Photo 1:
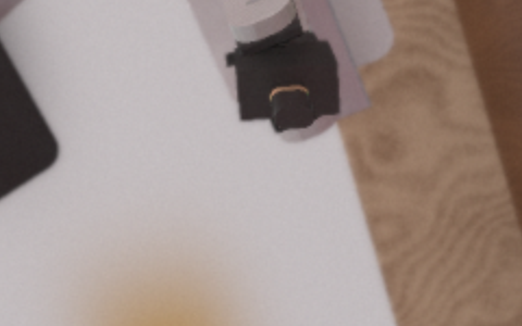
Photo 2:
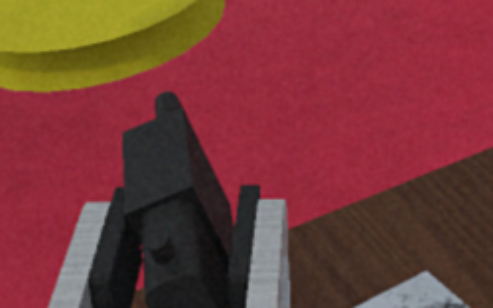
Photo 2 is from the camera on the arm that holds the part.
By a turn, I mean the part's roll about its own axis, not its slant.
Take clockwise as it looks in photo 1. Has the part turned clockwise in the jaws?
yes
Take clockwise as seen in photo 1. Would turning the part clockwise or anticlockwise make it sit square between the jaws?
anticlockwise
